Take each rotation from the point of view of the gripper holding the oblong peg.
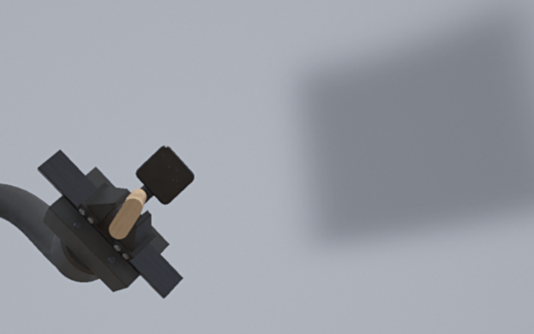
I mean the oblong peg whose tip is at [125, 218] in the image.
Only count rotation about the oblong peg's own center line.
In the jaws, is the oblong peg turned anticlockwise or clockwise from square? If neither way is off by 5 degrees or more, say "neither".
Clockwise

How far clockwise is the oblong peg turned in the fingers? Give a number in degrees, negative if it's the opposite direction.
14
